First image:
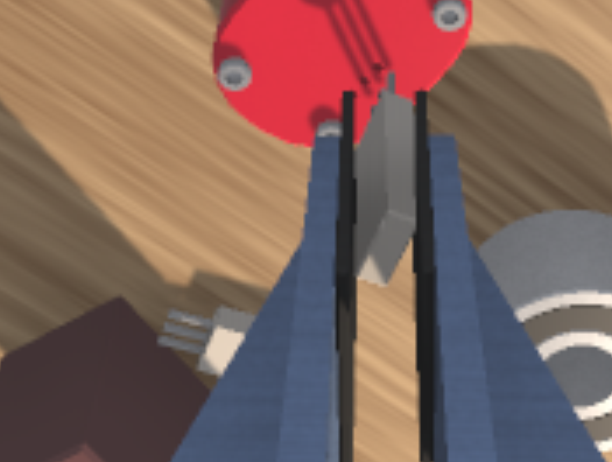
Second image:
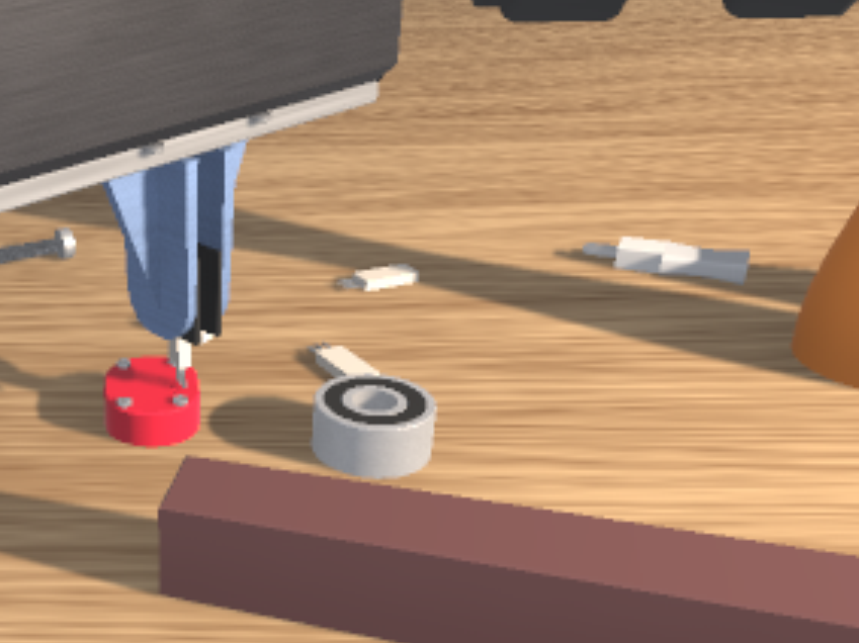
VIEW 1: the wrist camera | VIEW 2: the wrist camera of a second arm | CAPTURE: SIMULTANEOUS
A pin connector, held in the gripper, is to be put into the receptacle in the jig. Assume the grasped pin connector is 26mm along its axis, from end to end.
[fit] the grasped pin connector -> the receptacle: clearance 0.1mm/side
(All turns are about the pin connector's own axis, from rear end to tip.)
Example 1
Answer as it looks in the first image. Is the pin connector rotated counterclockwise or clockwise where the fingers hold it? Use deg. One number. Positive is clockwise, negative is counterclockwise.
24
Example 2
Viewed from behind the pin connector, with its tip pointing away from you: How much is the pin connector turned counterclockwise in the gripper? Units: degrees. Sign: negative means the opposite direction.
-24
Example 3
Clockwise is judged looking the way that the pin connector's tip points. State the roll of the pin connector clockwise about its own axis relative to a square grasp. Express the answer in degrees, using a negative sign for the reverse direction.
24
